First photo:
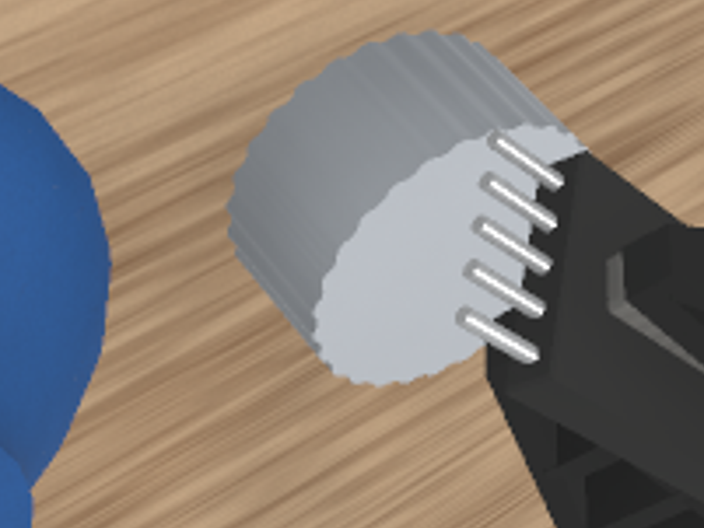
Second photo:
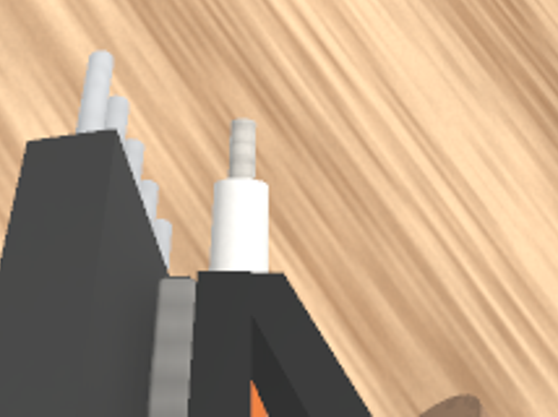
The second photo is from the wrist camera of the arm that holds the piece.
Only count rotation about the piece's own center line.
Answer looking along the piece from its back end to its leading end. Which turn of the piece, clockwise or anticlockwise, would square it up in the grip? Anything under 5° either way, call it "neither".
clockwise
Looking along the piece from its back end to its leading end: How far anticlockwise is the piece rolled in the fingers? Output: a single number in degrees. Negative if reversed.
11
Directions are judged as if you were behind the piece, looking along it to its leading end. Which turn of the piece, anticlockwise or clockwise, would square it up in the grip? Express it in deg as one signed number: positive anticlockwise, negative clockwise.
-11
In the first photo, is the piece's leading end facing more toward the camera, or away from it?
toward
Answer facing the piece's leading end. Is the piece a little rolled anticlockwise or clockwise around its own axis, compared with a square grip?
clockwise
